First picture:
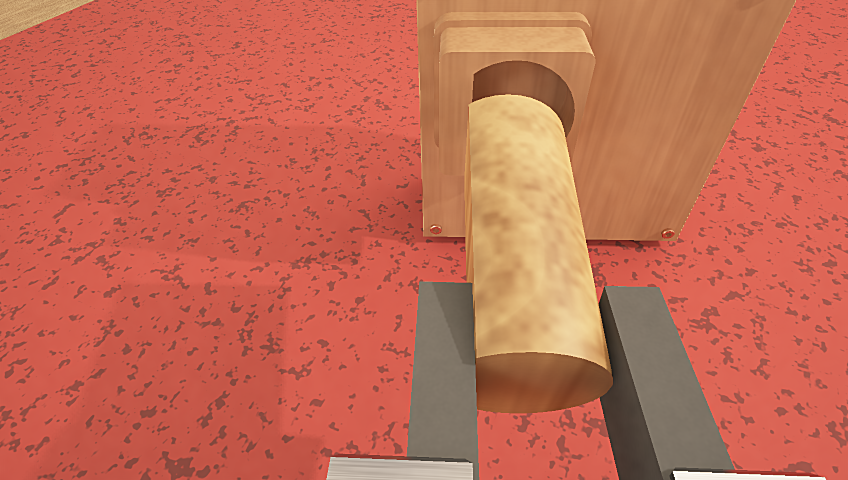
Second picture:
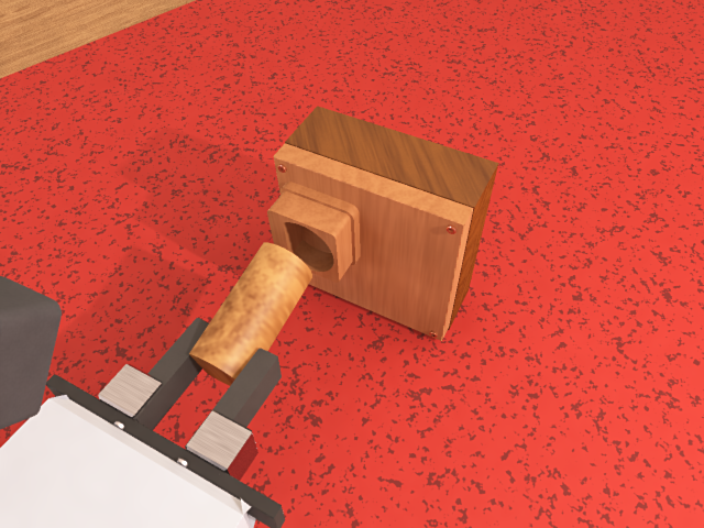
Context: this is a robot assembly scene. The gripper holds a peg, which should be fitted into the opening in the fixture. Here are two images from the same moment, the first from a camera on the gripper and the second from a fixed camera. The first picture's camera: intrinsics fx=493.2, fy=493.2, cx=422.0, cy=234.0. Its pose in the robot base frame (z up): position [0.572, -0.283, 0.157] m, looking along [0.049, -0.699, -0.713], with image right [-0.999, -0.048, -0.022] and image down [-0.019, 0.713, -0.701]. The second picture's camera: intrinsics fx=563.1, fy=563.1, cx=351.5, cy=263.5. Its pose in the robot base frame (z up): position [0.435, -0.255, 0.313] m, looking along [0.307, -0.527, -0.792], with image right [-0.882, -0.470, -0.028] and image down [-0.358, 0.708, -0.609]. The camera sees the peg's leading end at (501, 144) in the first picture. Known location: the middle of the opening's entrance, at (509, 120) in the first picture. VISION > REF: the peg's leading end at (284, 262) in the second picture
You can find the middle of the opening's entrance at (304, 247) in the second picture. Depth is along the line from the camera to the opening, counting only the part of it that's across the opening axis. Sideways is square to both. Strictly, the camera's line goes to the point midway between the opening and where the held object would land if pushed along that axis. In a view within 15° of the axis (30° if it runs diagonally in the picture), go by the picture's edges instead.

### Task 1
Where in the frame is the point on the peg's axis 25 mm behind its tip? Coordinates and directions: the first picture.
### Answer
(507, 216)
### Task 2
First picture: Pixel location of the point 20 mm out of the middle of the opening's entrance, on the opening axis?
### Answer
(515, 161)
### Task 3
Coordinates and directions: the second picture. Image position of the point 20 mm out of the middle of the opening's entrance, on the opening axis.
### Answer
(284, 274)
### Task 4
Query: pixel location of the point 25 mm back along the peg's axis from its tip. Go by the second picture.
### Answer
(260, 300)
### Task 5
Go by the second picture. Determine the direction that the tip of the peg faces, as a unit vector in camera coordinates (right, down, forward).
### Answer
[0.45, -0.79, 0.41]
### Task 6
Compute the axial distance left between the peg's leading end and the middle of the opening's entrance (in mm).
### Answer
13.9
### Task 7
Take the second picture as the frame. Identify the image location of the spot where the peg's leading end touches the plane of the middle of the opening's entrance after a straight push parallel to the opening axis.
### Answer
(298, 244)
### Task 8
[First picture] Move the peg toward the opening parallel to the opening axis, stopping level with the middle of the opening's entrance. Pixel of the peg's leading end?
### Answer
(498, 117)
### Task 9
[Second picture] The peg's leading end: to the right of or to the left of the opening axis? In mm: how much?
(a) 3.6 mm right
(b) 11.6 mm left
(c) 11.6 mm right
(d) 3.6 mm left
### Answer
d
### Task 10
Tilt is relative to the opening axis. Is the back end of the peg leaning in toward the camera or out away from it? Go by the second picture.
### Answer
away
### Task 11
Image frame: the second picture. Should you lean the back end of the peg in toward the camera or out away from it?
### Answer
toward
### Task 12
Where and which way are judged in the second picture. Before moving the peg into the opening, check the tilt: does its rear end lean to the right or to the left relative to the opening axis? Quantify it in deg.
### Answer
4° right
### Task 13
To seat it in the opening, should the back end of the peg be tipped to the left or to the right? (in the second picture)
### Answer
left
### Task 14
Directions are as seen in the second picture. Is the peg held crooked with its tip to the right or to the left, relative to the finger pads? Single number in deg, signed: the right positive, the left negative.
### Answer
0
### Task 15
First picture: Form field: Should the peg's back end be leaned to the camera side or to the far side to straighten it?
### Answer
The back end should be leaned 8° to the camera side.
